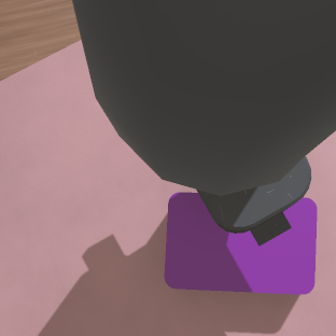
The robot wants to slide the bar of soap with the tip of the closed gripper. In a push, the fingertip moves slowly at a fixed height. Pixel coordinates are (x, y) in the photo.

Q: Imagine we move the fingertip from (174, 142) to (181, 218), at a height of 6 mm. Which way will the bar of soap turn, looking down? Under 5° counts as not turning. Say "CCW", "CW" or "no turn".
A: CCW
